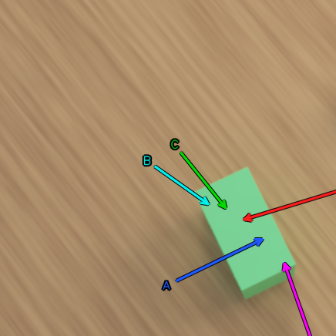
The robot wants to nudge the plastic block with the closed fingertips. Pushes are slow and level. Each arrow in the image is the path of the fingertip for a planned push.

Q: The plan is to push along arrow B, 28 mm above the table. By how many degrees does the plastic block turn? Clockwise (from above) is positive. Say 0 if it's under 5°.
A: 0
